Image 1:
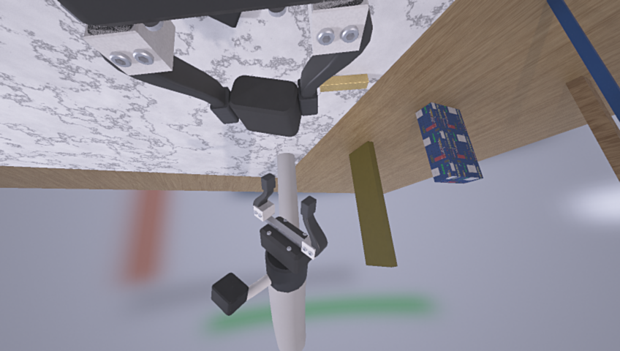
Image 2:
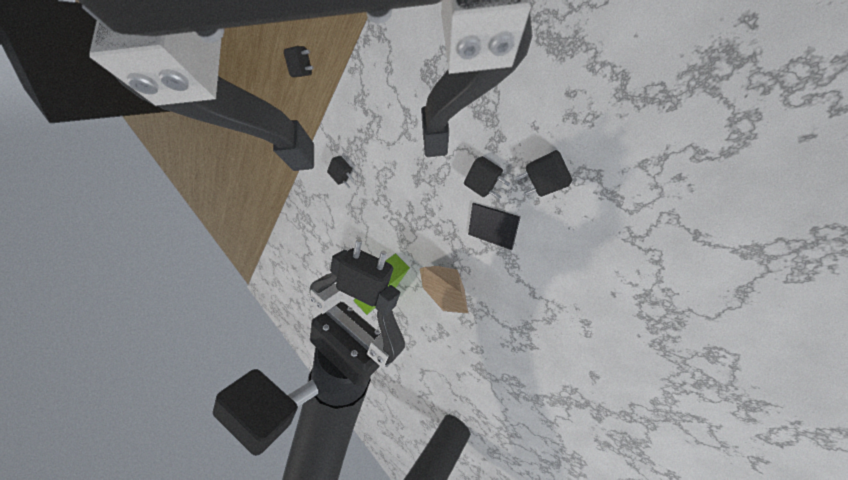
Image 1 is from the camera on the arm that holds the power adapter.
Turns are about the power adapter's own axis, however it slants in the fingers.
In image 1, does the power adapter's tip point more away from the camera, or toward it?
away
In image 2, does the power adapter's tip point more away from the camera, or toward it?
toward
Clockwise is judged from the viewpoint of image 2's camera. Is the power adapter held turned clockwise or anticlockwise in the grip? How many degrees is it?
15° anticlockwise
